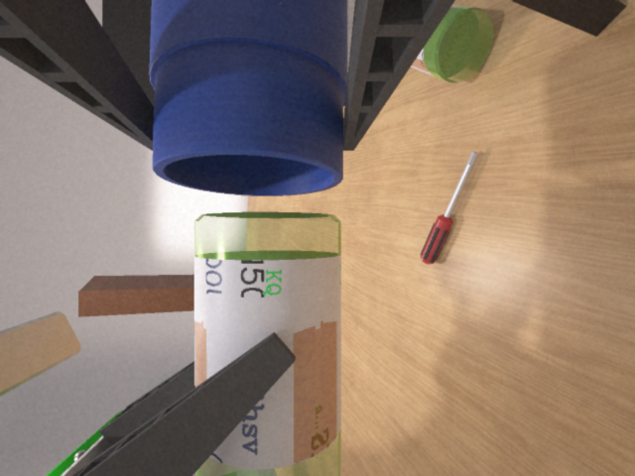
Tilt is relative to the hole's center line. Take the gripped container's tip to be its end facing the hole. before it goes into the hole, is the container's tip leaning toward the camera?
yes
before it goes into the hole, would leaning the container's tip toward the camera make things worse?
yes
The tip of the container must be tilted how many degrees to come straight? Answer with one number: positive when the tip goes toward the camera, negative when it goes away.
-5°
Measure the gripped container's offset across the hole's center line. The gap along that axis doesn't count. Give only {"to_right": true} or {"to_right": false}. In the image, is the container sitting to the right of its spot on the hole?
{"to_right": true}
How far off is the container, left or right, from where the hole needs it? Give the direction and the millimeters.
5.8 mm right
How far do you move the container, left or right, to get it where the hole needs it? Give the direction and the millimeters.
5.8 mm left
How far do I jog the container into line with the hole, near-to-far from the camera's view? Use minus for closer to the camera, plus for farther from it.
-9.6 mm
